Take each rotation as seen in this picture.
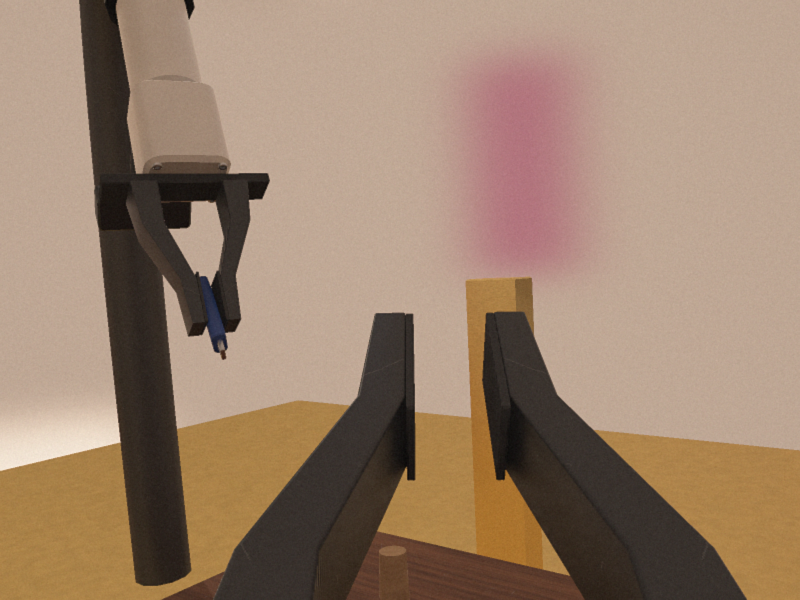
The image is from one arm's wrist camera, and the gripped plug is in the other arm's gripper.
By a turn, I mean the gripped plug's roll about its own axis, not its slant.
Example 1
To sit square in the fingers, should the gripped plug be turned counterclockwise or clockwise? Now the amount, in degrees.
13° clockwise
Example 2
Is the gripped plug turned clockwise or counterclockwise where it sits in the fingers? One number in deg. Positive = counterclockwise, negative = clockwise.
13
